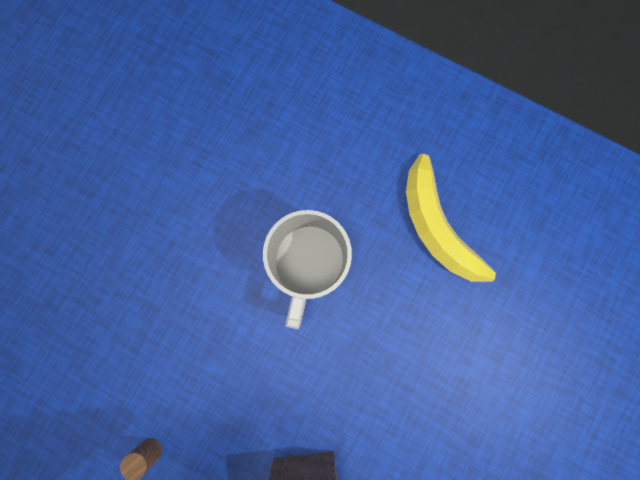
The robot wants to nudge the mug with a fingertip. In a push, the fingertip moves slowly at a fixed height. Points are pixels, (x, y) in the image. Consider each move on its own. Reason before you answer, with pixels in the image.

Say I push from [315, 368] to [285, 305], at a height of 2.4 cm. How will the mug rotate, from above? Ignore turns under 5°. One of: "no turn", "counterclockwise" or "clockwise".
Center of mass: [307, 263]
Looking along the push, its line passes 3.8 cm left of the center of mass.
Pushing on the left turns it clockwise.
Answer: clockwise

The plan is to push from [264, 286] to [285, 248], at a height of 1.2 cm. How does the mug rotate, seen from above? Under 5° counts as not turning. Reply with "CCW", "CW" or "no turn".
Center of mass: [307, 263]
Looking along the push, its line passes 2.9 cm left of the center of mass.
Pushing on the left turns it clockwise.
Answer: CW
